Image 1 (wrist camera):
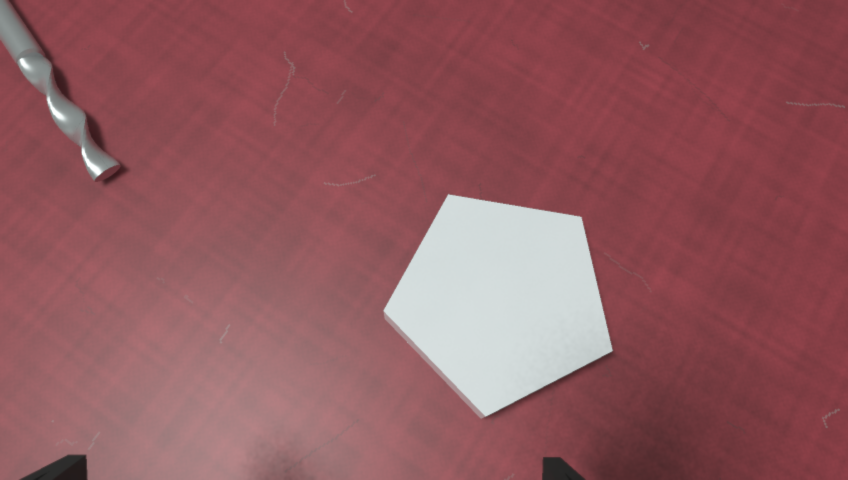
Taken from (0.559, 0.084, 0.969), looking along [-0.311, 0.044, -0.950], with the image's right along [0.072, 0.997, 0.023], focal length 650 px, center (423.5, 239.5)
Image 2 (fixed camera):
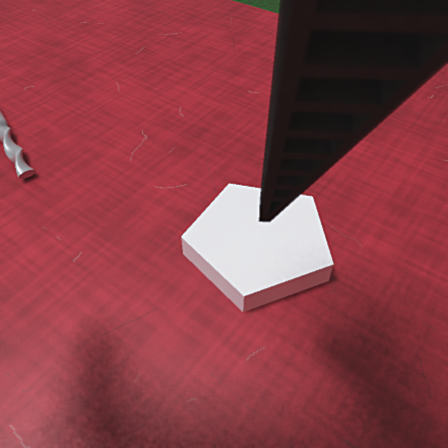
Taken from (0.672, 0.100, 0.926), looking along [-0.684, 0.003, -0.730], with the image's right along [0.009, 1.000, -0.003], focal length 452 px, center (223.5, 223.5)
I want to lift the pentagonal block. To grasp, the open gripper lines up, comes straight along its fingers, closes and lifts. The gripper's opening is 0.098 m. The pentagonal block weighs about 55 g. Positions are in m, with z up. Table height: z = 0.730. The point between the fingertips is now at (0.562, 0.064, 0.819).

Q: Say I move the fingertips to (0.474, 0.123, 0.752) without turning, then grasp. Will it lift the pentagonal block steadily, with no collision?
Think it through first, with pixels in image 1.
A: Open fingertips: (366, 195) and (637, 199)
Their height above the table: 0.022 m
Way in: clear.
Between the pads: nothing. They close 0.007 m short of it.
Answer: No

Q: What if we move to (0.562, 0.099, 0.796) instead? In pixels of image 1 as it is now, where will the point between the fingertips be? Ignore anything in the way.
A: (468, 460)

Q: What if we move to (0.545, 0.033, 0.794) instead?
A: (208, 412)
